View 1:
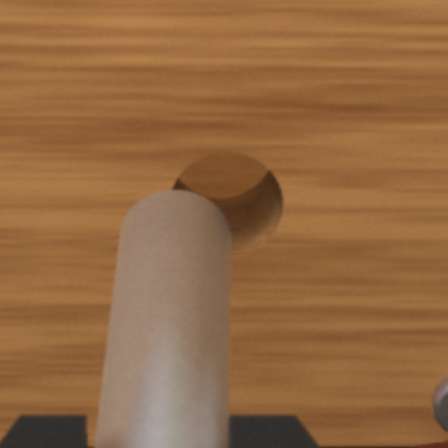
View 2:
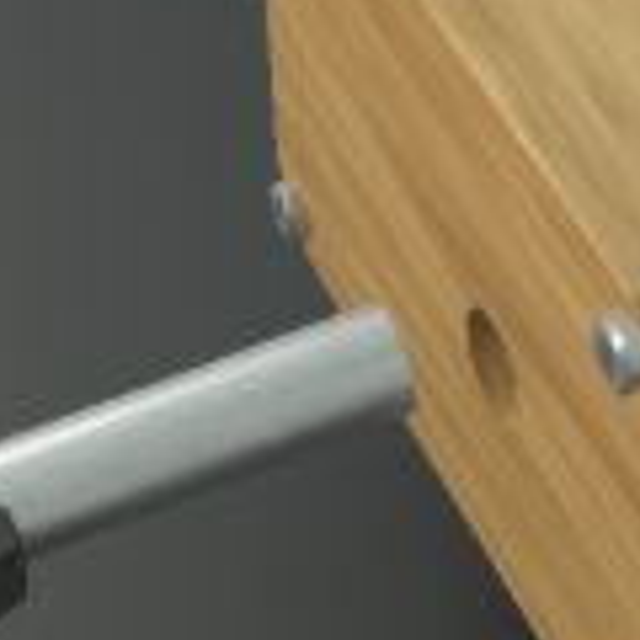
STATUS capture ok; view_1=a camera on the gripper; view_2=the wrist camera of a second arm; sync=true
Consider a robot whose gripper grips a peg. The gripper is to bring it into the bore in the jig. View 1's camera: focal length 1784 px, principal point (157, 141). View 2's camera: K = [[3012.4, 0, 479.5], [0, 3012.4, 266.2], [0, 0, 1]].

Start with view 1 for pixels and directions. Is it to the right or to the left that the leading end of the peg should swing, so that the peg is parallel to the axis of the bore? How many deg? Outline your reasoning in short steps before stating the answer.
Leading end at (175, 238)
20 mm back along its center line: (167, 366)
If it were straight, that would be at (177, 345)
The difference has a component of 12.0 px to the left
At about 12.85 px/mm, that's 12.0 / 12.85 = 0.9 mm
Its back end leans asin(0.9 / 20) = 3° that way, so its leading end points to the right
So: 3 degrees left
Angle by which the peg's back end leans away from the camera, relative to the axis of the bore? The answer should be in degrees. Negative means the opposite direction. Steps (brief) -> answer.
Leading end at (175, 238)
20 mm back along its center line: (167, 366)
If it were straight, that would be at (177, 345)
The difference has a component of 20.5 px further from the camera
At about 11.41 px/mm, that's 20.5 / 11.41 = 1.8 mm
Its back end leans asin(1.8 / 20) = 5° that way, so its leading end points nearer to the camera
So: +5
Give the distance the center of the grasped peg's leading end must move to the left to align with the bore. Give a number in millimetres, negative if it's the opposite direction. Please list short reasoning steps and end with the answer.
Leading end at (175, 238), bore at (226, 205)
Gap along the axis ≈ 6.7 mm
Pushed straight in, it lands at (174, 208)
Its miss has a component of 51.5 px to the left
Scale that way ≈ 10.93 px/mm
Offset = 51.5 / 10.93 = 4.7 mm
So: -4.7
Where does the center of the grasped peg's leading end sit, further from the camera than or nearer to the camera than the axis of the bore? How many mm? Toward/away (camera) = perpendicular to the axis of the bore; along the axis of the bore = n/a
0.0 mm
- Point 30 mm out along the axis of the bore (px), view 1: (240, 362)
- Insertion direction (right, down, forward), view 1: [0.00, -0.36, 0.93]
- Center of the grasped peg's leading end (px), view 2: (394, 357)
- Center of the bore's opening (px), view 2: (492, 367)
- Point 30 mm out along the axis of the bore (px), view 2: (151, 486)
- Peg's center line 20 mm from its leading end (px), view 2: (168, 442)
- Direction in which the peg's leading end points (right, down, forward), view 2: [0.92, -0.34, 0.20]
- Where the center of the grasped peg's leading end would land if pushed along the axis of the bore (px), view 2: (468, 332)
